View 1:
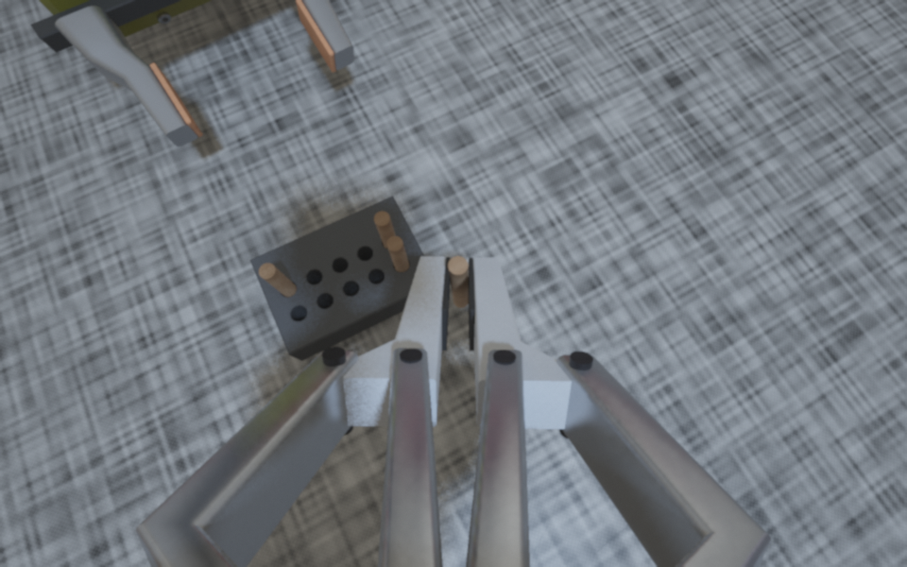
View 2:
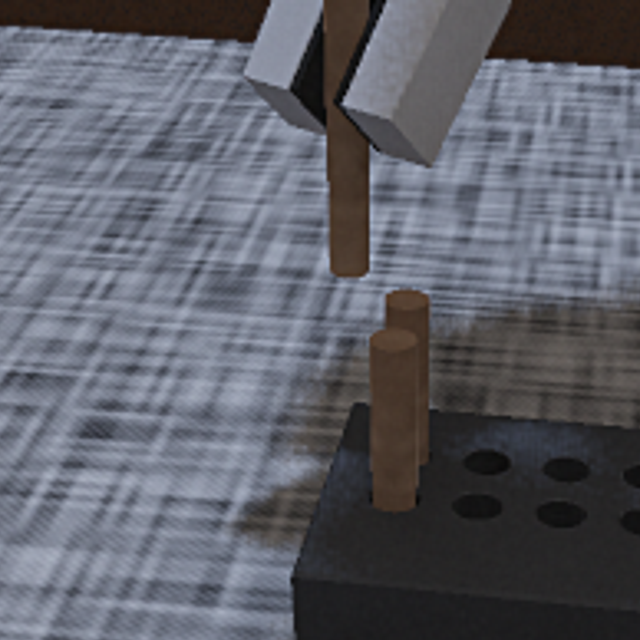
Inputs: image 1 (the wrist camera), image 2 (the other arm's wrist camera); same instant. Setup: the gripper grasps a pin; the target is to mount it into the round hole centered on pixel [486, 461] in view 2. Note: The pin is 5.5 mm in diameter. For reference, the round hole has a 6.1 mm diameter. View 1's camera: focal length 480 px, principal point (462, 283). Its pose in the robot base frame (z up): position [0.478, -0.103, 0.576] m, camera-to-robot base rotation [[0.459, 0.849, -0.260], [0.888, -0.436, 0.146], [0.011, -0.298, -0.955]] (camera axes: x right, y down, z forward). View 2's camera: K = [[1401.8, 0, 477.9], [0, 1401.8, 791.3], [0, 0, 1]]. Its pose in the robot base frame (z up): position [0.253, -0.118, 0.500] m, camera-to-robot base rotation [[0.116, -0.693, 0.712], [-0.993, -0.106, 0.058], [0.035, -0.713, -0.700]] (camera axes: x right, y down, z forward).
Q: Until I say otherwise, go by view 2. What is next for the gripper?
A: Move the pin 18.6 mm right and 29.0 mm towards the camera. Then guide it straight in.
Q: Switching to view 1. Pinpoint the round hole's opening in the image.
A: (376, 276)
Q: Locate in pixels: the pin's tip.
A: (461, 300)
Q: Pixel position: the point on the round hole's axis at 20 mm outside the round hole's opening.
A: (367, 257)
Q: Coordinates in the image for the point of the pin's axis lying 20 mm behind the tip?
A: (459, 282)
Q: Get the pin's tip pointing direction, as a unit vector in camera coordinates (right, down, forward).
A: [0.02, 0.31, 0.95]
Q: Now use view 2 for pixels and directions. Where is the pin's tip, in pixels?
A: (349, 269)
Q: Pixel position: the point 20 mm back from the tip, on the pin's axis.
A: (347, 120)
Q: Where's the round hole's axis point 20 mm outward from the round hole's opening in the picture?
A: (493, 315)
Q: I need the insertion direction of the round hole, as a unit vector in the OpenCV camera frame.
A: [-0.03, 0.71, 0.70]
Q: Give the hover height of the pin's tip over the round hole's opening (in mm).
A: 12.4
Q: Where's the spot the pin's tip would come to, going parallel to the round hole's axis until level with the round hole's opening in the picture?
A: (351, 352)
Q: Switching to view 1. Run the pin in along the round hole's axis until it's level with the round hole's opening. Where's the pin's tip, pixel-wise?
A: (460, 309)
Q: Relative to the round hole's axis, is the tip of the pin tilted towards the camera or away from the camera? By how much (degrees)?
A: 1° towards
